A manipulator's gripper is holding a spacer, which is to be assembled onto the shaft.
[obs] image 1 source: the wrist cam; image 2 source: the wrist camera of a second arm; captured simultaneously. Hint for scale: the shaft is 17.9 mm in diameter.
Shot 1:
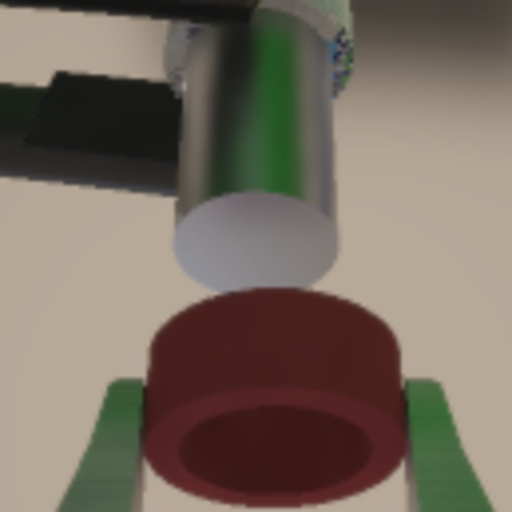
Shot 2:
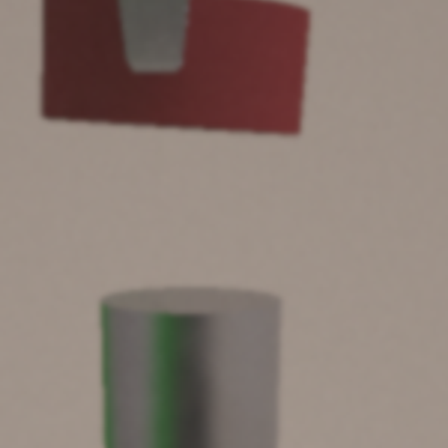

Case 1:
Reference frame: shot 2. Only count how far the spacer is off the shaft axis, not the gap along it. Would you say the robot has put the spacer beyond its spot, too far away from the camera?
Yes
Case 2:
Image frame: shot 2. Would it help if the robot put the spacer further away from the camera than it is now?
No
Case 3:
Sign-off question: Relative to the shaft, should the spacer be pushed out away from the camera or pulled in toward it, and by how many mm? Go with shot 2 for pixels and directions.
In toward the camera, 2 mm
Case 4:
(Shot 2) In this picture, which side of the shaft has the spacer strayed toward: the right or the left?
It has strayed toward the left.
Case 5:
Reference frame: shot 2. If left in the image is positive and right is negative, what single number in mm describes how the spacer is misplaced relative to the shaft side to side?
+2 mm
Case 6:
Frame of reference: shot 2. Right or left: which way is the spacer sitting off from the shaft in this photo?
left
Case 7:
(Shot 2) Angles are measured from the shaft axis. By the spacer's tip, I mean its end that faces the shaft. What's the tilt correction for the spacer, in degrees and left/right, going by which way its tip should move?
3.4° right
